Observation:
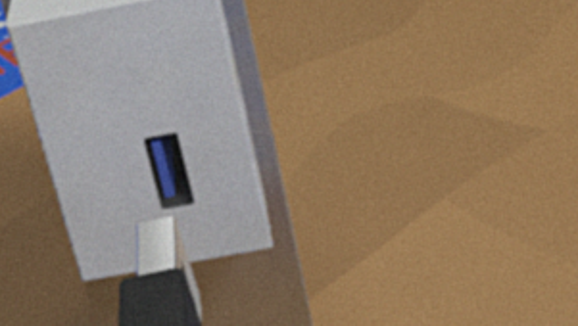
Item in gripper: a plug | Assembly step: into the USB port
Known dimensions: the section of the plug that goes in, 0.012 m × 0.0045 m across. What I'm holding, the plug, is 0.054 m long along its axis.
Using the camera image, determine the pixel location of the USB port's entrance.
(169, 171)
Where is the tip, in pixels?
(168, 259)
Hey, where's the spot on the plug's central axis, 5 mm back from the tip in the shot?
(169, 289)
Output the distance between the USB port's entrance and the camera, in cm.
16.7 cm
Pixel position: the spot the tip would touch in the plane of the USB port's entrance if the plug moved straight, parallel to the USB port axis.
(163, 123)
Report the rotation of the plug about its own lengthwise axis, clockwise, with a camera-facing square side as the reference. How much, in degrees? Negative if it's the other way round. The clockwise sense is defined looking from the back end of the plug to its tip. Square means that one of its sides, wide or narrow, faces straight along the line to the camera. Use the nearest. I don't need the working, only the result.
-13
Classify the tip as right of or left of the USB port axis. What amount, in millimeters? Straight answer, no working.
0 mm
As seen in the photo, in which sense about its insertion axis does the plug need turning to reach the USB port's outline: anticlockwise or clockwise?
clockwise
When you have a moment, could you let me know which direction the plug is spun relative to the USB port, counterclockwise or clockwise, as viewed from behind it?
Counterclockwise
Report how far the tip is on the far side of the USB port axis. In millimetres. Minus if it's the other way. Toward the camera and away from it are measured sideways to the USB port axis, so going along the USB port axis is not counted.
-8
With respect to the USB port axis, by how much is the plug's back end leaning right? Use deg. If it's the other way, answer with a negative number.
0
